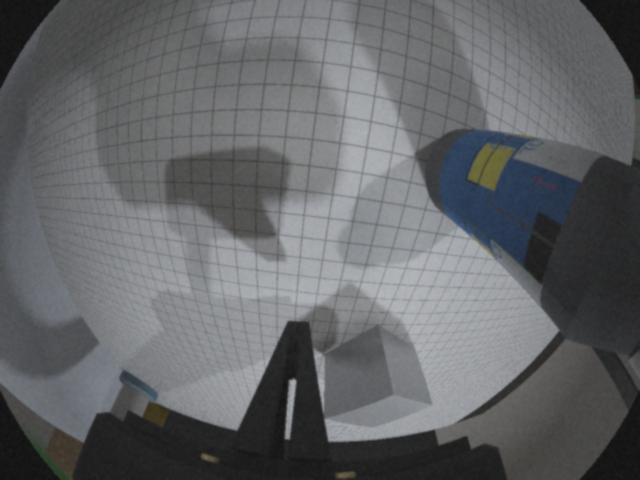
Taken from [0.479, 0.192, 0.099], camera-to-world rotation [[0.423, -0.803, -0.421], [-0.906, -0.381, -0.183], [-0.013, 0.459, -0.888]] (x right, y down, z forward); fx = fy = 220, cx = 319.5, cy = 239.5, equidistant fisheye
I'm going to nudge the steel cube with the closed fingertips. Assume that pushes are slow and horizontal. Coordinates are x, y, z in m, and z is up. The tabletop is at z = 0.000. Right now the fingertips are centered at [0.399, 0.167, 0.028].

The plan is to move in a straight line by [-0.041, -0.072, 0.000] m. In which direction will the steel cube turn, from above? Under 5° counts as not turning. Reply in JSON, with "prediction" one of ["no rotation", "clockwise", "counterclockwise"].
{"prediction": "no rotation"}

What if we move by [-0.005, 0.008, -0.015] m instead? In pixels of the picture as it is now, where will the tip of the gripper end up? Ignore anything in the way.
[284, 304]
